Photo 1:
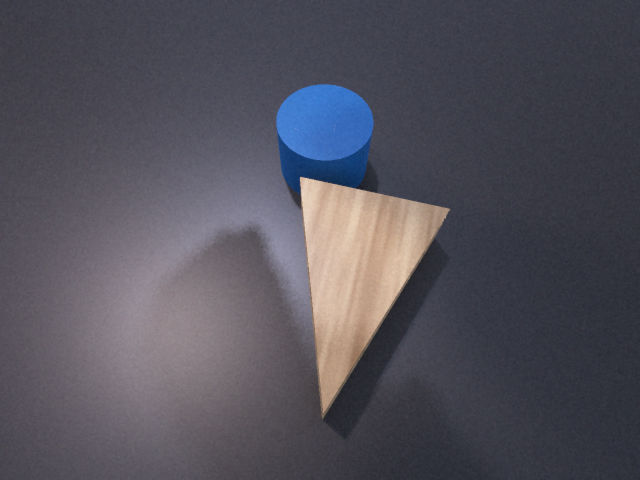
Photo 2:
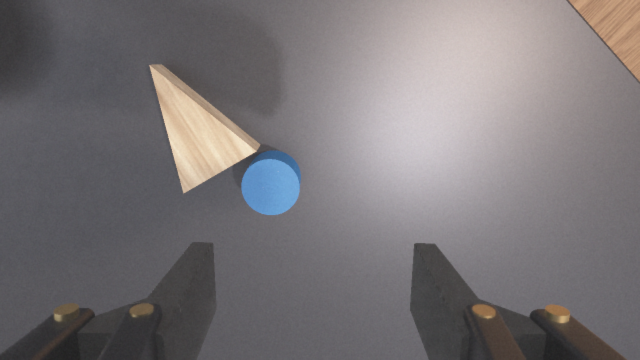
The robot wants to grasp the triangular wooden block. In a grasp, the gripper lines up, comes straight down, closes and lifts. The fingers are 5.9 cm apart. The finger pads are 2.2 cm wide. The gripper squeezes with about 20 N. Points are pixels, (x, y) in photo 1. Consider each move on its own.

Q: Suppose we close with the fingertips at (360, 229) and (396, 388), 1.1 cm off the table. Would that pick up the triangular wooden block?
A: No.

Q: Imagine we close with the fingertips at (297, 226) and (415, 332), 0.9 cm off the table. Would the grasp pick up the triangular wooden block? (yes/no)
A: no

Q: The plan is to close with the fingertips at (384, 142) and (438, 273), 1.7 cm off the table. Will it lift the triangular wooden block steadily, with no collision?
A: No.
